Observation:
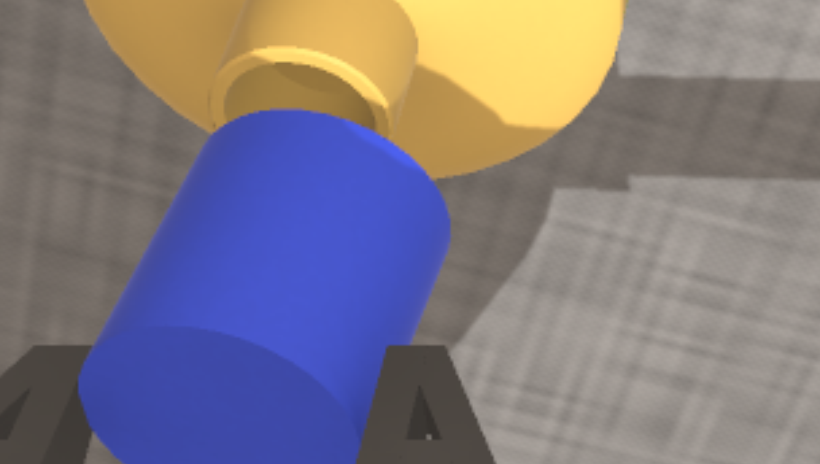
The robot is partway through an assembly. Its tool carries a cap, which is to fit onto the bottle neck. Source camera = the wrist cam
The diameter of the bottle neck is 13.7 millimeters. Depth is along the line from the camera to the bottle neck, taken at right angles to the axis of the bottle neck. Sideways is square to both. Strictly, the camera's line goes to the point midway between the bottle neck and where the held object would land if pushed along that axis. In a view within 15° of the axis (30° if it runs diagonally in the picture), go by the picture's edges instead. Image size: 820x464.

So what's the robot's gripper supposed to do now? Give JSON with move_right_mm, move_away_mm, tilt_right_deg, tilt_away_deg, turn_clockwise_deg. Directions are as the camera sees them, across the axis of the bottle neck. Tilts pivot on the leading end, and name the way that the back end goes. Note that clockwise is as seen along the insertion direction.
{"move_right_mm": -3.6, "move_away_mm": -4.3, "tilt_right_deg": 6, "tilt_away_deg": -2, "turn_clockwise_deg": 0}

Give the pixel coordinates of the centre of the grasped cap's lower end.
(324, 203)

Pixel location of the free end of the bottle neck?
(300, 118)

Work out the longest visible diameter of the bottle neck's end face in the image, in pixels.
189 px

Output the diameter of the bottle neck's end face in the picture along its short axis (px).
129 px

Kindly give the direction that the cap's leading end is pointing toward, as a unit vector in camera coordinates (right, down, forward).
[0.15, -0.62, 0.77]

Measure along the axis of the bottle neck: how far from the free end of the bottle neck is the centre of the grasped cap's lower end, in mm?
3.3 mm

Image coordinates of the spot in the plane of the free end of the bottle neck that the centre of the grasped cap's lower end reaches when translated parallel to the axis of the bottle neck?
(334, 171)

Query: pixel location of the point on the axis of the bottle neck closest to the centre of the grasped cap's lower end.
(289, 150)
